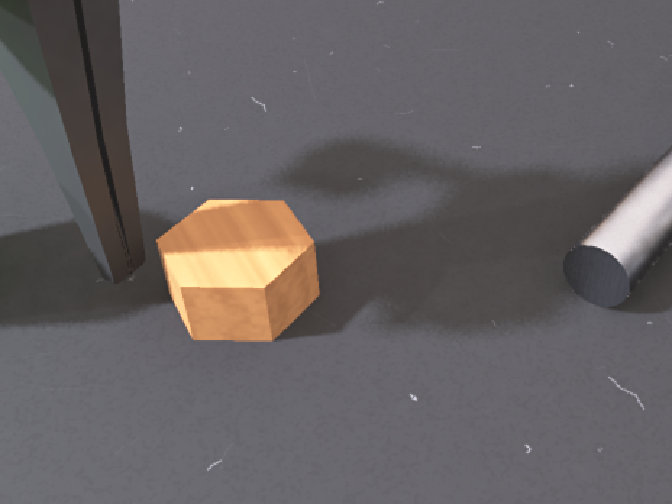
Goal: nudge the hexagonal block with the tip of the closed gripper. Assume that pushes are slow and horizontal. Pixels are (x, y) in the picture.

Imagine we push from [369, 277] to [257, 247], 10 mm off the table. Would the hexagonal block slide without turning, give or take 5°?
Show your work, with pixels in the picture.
In the picture, it goes mostly left.
The center of mass is at [239, 268]. Projected to the push's height, it's at [240, 273].
The push's line passes above the center of mass.
Pushing left, above the center of mass, turns it counterclockwise.
Answer: No
